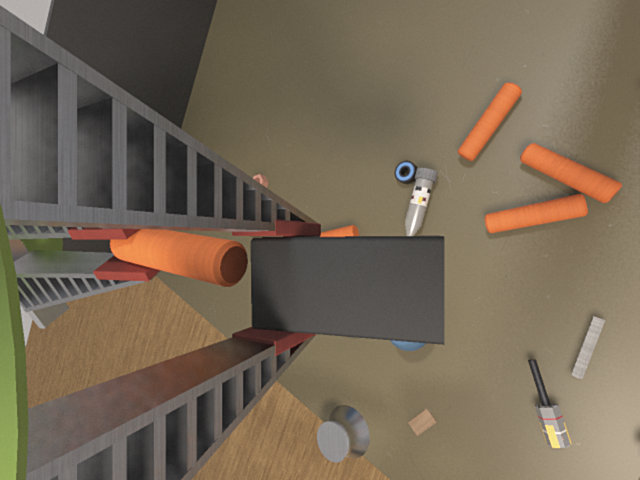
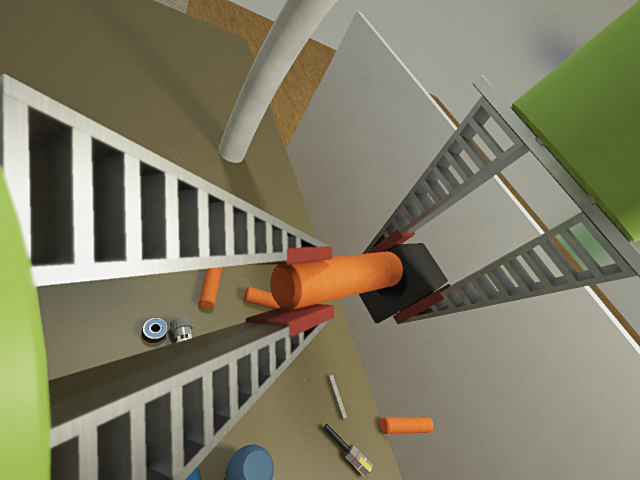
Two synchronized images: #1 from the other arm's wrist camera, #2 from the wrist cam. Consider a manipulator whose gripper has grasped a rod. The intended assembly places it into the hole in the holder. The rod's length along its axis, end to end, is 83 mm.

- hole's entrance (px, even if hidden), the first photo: [269, 275]
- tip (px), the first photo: [234, 264]
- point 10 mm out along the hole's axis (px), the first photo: [249, 275]
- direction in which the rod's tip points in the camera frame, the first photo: [0.85, 0.12, -0.51]
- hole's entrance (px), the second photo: [388, 281]
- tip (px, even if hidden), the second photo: [389, 268]
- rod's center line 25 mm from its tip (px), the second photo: [364, 272]
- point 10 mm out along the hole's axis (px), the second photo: [383, 283]
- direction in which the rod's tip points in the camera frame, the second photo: [0.69, -0.03, 0.72]
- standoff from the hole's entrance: 12 mm
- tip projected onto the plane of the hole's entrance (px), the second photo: [395, 267]
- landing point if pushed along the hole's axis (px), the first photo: [260, 265]
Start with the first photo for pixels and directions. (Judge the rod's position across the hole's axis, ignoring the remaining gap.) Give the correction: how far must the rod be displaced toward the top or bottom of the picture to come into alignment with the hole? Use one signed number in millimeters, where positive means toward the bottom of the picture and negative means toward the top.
+5 mm
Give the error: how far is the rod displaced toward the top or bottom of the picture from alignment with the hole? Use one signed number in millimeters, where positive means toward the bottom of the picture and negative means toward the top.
-5 mm
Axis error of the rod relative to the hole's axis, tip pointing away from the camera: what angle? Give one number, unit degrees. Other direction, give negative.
-13
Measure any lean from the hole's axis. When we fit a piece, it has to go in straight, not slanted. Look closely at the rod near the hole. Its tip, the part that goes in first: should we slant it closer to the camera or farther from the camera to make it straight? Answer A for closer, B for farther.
B
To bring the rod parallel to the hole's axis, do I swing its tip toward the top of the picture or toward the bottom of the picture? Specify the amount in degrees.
8° up
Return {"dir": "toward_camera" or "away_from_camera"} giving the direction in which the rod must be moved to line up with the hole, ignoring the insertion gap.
{"dir": "away_from_camera"}
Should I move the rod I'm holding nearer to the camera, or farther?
I should move it farther.
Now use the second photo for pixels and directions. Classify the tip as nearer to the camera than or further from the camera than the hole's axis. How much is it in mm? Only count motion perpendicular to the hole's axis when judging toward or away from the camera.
7 mm nearer
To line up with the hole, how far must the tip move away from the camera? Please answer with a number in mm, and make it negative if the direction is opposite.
7
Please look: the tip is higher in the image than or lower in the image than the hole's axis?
higher
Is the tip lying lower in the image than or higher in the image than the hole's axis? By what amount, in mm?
8 mm higher
